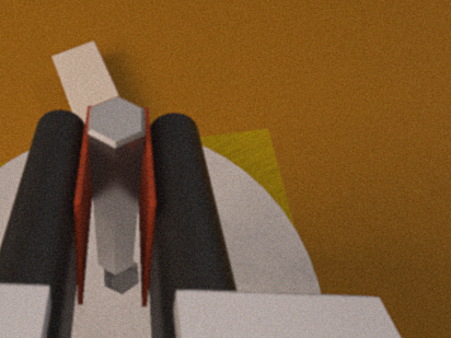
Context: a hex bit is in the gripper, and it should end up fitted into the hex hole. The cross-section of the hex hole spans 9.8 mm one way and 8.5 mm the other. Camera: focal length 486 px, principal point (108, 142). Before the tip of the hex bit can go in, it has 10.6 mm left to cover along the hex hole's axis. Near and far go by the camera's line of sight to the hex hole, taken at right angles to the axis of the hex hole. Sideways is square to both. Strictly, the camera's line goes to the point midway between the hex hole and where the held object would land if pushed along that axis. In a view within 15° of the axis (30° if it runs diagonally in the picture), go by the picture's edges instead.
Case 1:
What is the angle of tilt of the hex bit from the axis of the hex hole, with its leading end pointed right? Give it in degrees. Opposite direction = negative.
-9
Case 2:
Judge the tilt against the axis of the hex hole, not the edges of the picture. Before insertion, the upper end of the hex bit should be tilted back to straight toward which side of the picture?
Left
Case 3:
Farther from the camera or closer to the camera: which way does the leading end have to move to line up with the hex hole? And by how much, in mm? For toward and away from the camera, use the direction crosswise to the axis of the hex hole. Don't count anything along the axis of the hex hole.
Closer, 0.7 mm
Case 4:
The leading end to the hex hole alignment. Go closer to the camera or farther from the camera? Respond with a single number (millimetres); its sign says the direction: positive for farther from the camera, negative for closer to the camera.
-0.7
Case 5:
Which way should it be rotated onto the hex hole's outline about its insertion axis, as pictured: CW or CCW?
CCW
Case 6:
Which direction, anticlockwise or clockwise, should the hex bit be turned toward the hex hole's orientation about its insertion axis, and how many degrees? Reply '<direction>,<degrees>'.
anticlockwise,5
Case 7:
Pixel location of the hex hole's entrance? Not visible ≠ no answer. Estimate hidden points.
(121, 274)
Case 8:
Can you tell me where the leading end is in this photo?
(115, 256)
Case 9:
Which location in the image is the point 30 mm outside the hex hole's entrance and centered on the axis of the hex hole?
(98, 227)
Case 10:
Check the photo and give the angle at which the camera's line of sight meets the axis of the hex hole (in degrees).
19 degrees
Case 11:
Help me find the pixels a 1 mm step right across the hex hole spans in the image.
4.1
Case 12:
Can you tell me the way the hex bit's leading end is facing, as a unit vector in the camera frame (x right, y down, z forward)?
[0.01, 0.55, 0.83]
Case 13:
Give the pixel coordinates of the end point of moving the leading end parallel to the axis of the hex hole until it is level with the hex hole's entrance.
(122, 270)
